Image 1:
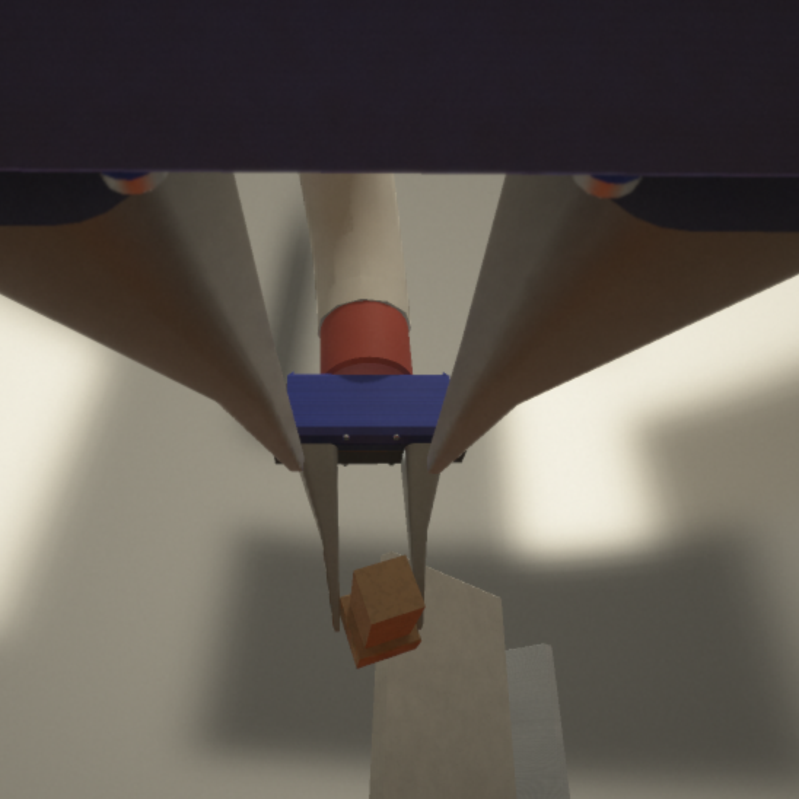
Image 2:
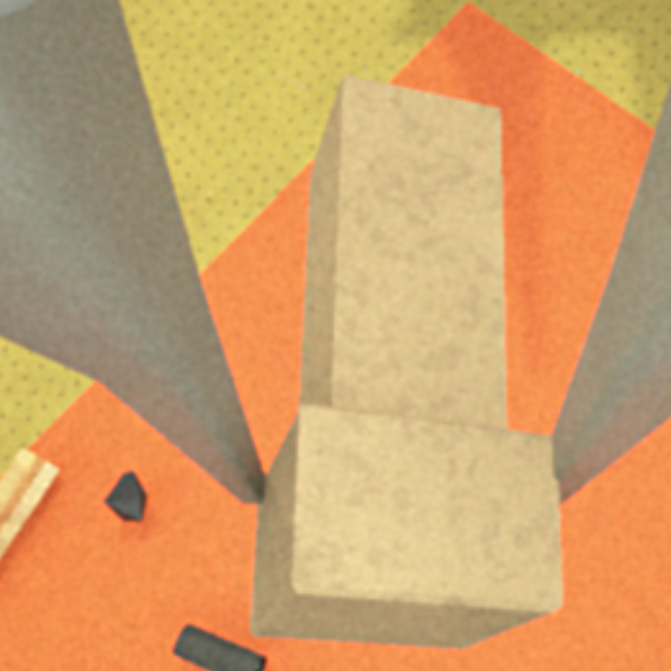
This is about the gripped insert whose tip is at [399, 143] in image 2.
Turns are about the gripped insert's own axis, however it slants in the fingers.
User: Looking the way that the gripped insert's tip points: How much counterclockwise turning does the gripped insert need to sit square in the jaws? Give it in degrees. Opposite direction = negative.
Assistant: +17
